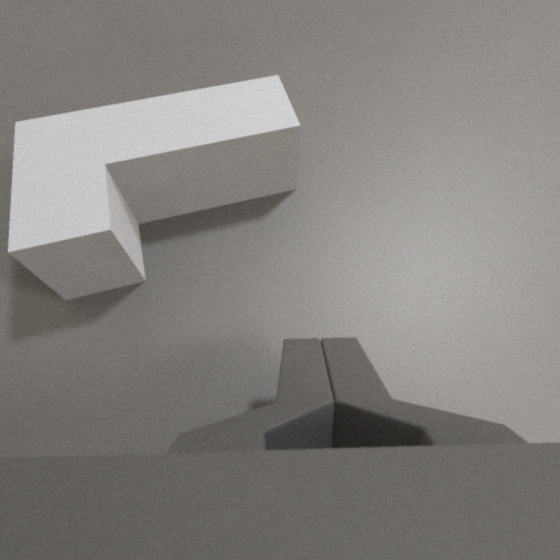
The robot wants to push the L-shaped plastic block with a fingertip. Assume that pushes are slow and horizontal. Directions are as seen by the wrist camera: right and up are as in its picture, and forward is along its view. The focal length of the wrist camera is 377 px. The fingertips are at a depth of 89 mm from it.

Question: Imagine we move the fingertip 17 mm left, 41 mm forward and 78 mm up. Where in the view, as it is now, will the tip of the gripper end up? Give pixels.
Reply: [258, 112]

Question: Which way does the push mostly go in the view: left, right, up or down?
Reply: up

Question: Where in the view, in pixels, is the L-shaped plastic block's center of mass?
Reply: [152, 174]

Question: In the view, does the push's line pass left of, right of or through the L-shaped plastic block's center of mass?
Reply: Right of it

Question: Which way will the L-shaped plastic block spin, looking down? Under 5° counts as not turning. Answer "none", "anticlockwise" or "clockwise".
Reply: anticlockwise
